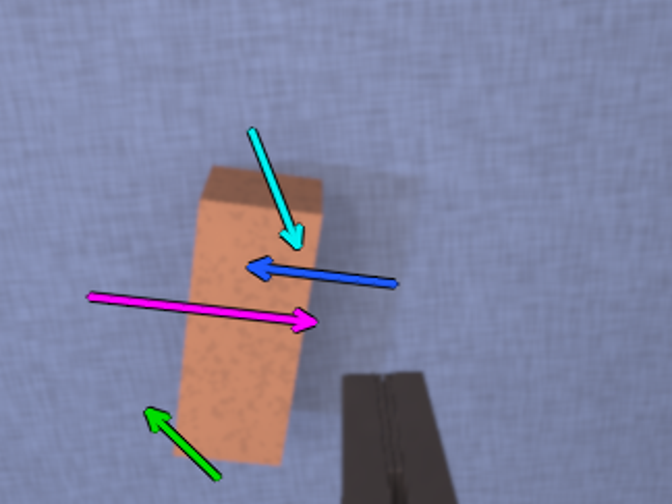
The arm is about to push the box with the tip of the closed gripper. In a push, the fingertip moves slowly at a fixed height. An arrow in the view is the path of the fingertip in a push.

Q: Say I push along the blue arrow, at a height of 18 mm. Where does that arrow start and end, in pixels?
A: From (394, 283) to (251, 266)

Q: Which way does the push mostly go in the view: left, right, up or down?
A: left

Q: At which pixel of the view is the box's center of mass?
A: (247, 318)

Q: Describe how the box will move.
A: It slides, and turns counterclockwise by about 25° (seen from above).
